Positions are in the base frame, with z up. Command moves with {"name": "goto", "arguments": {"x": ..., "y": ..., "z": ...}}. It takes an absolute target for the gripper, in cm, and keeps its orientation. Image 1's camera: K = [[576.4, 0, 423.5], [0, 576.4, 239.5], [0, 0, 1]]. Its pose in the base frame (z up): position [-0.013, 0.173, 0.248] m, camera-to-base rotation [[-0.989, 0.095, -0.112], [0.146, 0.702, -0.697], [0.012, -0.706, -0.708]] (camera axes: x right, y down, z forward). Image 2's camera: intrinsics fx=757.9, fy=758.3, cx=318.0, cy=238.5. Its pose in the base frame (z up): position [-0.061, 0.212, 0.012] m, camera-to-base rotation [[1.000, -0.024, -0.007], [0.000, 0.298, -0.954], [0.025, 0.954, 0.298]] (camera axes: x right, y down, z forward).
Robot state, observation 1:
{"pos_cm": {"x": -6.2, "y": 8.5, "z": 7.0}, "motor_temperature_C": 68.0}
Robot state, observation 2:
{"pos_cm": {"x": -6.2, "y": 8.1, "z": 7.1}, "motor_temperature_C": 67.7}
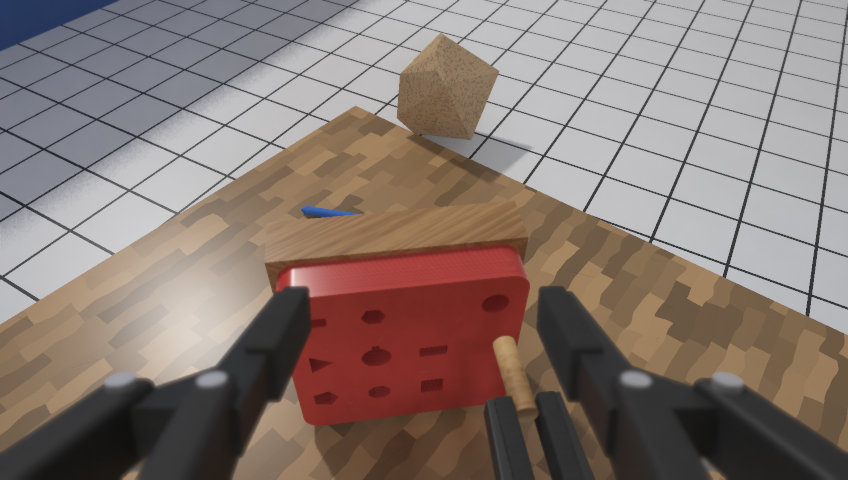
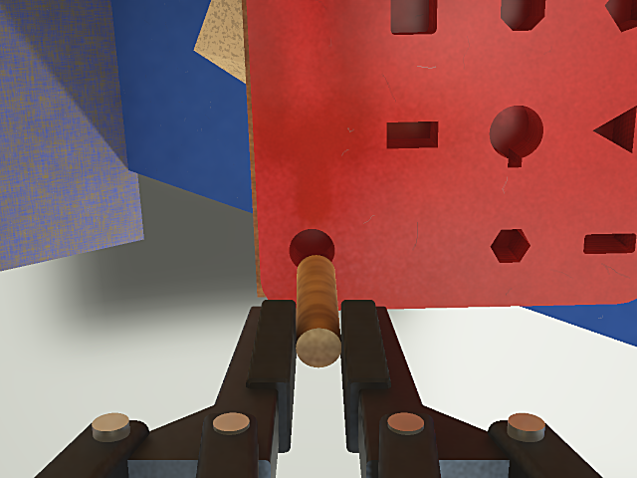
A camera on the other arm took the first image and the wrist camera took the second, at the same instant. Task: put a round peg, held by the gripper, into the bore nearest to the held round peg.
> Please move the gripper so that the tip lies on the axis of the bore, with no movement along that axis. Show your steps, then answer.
Now at {"x": -6.2, "y": 8.1, "z": 7.1}
Move by {"x": -0.1, "y": 0.0, "z": 0.1}
x: -6.2 - 0.1 = -6.3
y: 8.1 + 0.0 = 8.1
z: 7.1 + 0.1 = 7.2
So: {"name": "goto", "arguments": {"x": -6.3, "y": 8.1, "z": 7.2}}
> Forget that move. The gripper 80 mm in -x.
{"name": "goto", "arguments": {"x": -14.2, "y": 8.1, "z": 7.1}}
